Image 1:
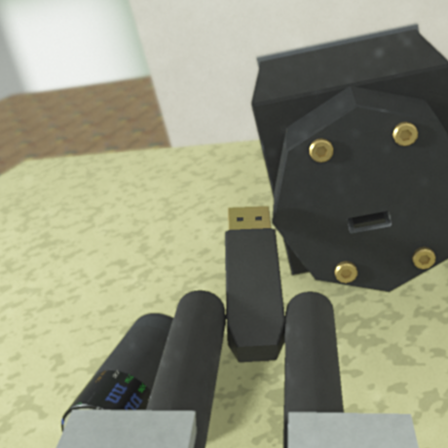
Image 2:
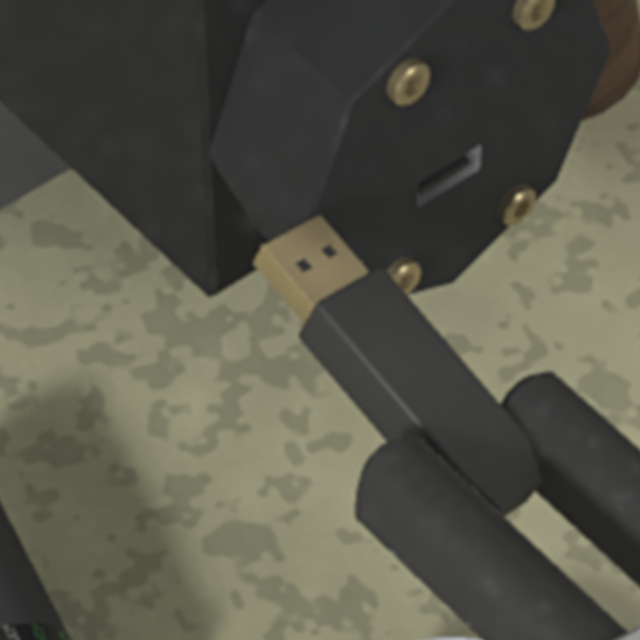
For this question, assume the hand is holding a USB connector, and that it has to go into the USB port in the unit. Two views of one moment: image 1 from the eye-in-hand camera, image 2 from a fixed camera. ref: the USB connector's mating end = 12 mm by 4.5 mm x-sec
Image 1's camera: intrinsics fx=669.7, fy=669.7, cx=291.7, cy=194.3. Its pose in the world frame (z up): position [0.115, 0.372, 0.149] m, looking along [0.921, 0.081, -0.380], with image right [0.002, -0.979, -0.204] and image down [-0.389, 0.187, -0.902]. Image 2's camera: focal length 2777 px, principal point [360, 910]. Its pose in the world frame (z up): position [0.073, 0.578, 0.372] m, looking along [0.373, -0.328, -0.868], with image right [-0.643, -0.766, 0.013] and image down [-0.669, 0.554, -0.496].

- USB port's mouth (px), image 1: [369, 222]
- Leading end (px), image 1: [248, 211]
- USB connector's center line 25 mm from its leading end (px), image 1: [252, 273]
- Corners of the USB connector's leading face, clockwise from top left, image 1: [227, 206], [269, 205], [269, 216], [228, 218]
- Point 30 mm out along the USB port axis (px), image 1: [381, 271]
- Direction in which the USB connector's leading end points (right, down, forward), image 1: [-0.09, -0.63, 0.77]
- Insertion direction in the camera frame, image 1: [0.00, -0.39, 0.92]
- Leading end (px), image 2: [286, 238]
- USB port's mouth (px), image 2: [449, 176]
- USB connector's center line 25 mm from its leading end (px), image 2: [396, 368]
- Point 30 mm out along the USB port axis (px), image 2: [581, 291]
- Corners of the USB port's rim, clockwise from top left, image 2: [418, 183], [481, 144], [479, 169], [417, 207]
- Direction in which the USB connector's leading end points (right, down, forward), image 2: [-0.64, -0.77, 0.09]
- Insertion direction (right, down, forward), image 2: [-0.64, -0.67, 0.37]
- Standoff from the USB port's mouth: 2.8 mm
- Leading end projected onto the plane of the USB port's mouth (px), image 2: [273, 227]
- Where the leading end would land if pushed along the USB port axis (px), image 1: [249, 208]

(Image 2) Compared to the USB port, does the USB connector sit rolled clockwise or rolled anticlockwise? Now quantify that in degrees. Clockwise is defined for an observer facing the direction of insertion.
13° clockwise

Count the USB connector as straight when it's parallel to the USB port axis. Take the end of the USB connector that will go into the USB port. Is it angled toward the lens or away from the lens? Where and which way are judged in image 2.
Toward the lens

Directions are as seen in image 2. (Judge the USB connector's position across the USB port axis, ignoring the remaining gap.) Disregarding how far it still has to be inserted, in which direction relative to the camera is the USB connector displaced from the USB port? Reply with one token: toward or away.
toward

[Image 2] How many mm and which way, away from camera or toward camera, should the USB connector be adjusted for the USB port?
28.3 mm away from the camera.

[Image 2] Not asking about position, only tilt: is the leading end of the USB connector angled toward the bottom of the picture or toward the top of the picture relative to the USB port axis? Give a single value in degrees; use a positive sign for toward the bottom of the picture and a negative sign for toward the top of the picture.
-7

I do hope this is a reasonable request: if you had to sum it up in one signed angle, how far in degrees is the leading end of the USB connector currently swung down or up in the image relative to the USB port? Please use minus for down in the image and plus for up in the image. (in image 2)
+7°

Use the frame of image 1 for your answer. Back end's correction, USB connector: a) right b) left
b
